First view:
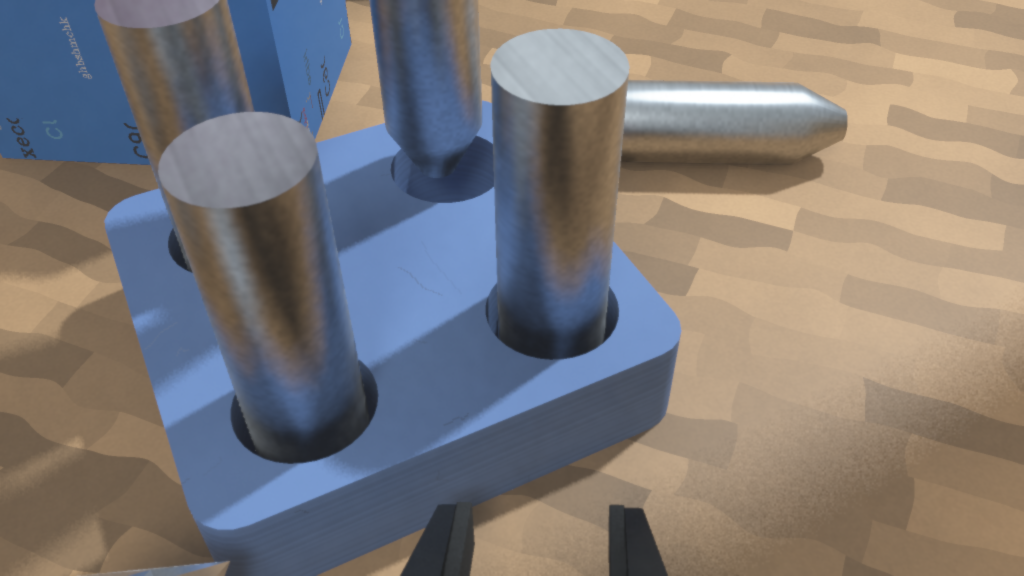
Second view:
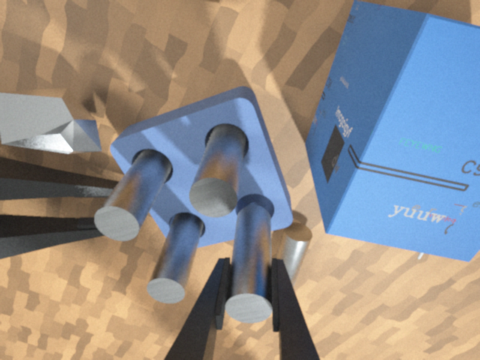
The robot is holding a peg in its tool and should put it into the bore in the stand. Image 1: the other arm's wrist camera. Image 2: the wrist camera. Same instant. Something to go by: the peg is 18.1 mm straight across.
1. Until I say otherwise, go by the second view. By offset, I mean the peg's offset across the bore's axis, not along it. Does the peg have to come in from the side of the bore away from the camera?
No
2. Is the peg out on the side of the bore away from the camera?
No
